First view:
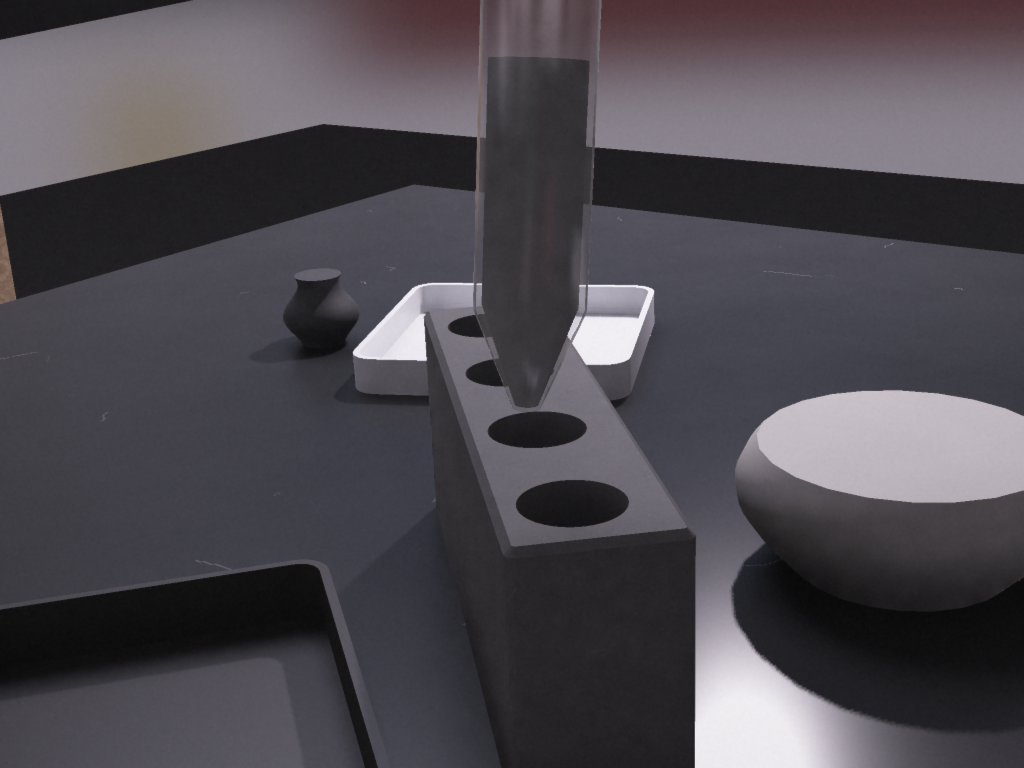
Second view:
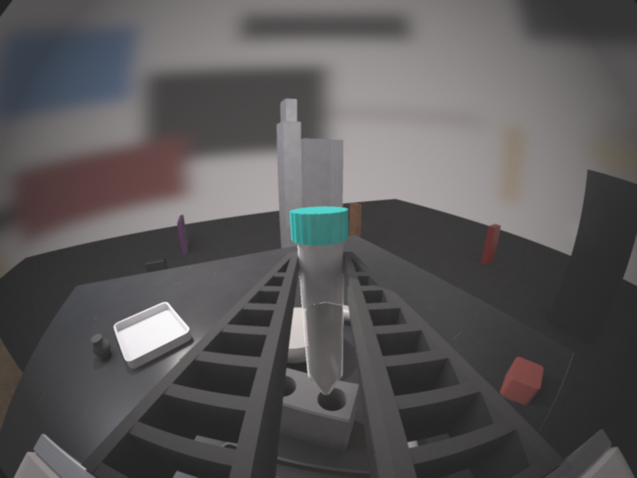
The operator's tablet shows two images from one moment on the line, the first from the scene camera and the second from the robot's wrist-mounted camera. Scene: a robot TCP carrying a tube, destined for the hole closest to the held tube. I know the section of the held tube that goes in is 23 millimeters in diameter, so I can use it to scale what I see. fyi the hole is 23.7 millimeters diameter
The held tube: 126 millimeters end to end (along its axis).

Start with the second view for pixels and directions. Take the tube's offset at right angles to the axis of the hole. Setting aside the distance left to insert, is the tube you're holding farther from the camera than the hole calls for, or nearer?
Nearer

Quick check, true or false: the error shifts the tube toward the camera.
True

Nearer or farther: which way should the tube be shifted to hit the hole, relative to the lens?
Farther

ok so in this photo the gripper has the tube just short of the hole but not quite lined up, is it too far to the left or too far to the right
too far to the left

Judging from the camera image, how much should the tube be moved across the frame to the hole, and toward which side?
5 mm toward the right

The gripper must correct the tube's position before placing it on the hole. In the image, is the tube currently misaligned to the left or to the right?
To the left

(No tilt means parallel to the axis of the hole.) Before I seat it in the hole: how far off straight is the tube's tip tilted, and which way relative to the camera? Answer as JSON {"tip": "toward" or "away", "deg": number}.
{"tip": "toward", "deg": 5}

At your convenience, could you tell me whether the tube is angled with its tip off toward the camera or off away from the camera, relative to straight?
Toward

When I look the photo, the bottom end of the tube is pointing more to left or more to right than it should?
right

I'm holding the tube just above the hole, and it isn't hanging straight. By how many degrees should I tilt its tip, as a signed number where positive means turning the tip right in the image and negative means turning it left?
-2°
